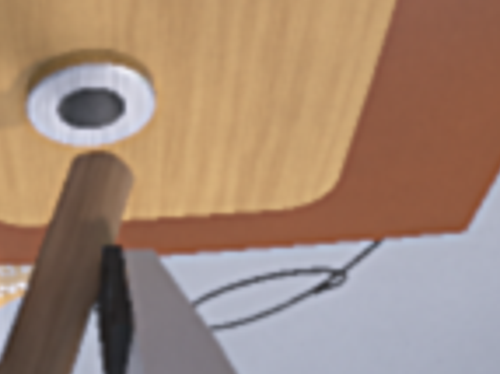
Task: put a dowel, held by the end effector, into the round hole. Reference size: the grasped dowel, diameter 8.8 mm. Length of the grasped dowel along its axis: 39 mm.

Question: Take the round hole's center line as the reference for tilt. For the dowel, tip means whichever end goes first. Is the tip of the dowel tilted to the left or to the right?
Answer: The tip is tilted to the right.

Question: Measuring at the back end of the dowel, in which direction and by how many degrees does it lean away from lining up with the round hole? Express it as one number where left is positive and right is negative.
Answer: +19°

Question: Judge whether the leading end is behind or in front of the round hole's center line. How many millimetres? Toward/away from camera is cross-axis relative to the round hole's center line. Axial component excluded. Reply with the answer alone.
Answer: In front, 0.1 mm

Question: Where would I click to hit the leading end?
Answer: (105, 164)

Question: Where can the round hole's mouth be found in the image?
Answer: (91, 108)

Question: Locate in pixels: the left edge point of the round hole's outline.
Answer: (56, 112)

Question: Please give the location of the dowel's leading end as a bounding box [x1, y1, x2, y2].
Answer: [83, 150, 126, 178]

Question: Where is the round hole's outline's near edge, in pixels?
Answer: (89, 86)

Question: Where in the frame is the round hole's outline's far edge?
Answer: (93, 129)

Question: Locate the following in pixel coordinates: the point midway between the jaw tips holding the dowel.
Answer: (46, 277)

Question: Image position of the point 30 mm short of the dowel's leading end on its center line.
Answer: (37, 361)

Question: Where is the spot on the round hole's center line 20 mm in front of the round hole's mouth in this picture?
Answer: (101, 232)

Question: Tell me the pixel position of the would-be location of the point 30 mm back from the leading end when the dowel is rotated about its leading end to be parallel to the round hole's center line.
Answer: (121, 372)

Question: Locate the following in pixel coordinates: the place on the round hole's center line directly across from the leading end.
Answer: (96, 165)

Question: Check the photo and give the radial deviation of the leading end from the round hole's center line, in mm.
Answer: 1.2 mm
